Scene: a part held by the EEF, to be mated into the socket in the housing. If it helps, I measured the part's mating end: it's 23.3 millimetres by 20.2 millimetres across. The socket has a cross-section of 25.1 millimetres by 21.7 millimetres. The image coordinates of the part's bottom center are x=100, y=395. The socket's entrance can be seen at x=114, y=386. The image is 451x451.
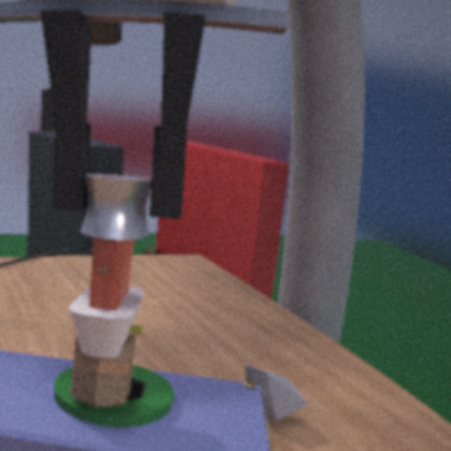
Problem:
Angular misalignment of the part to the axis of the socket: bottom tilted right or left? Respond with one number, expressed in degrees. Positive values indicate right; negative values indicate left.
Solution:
-1

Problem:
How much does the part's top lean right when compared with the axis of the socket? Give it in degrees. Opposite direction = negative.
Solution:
+1

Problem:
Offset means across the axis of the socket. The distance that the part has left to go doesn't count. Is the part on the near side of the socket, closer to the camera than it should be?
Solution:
Yes

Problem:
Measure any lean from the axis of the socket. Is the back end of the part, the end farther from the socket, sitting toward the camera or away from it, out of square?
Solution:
Away from it

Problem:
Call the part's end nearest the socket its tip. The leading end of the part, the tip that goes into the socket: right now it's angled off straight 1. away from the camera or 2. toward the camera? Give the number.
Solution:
2

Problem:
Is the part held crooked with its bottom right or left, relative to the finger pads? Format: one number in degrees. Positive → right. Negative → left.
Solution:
-1
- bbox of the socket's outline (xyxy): [84, 373, 143, 400]
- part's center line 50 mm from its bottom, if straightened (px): x=109, y=264
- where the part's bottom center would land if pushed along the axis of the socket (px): x=100, y=397
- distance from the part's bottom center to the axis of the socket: 11 mm
